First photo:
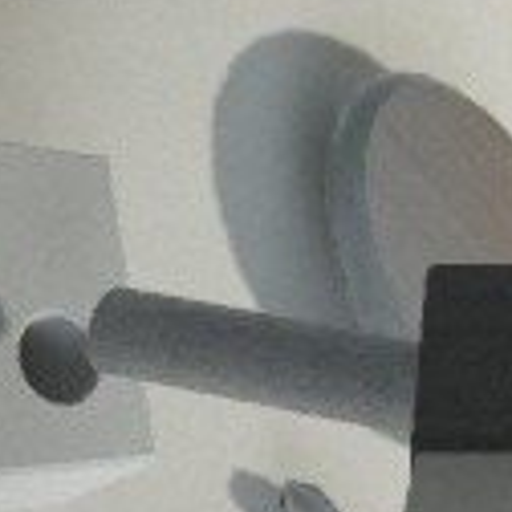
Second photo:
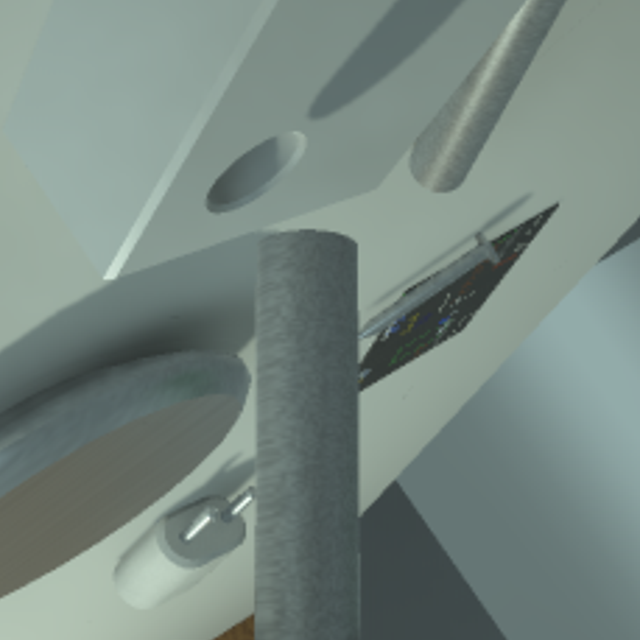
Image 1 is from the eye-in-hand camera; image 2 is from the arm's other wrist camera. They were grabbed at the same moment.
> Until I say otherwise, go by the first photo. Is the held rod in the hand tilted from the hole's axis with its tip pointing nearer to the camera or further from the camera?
Nearer
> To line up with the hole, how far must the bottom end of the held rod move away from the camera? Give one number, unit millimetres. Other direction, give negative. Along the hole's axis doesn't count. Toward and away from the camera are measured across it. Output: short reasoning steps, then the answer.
The first photo: tip at (111, 329), hole at (60, 356)
The second photo: tip at (307, 247), hole at (256, 173)
Let g be the gap along the axis, d the offset away from the first photo's camera, and s the offset downward in the first photo
s ≈ -0.1 mm
In the first photo it looks 6.9 mm out along the axis: 0.66 g + 0.75 d = 6.9
In the second photo it looks 9.5 mm out along the axis: 0.94 g + 0.32 d - 0.14 s = 9.5
Solving: g = 9.9 mm, d = 0.5 mm
So: -0.5
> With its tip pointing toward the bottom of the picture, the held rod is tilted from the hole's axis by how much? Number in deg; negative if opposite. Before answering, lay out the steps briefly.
Tip at (111, 329)
30 mm back along its center line: (324, 370)
If it were straight, that would be at (277, 243)
The difference has a component of 136.7 px toward the bottom of the picture
At about 8.36 px/mm, that's 136.7 / 8.36 = 16.4 mm
Its tail end leans asin(16.4 / 30) = 33° that way, so its tip points toward the top of the picture
So: -33
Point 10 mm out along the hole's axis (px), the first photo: (109, 330)
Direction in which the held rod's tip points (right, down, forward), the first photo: [-0.95, -0.10, 0.28]
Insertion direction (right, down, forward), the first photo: [-0.79, 0.44, 0.43]
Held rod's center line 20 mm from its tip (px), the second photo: (307, 429)
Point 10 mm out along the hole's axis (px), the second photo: (307, 246)
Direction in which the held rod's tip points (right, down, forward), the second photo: [0.00, -0.99, 0.13]
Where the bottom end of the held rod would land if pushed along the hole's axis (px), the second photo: (256, 175)
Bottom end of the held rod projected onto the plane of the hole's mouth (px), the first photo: (62, 354)
